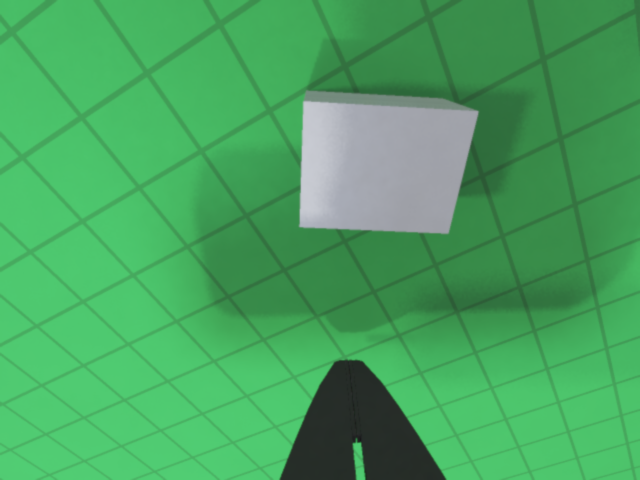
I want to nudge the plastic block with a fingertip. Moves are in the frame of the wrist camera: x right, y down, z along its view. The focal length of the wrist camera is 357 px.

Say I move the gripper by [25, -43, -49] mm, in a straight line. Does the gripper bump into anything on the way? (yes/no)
no

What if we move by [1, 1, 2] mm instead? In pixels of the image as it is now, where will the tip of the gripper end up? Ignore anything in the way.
[350, 363]

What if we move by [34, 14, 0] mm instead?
[437, 399]

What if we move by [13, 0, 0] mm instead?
[383, 363]
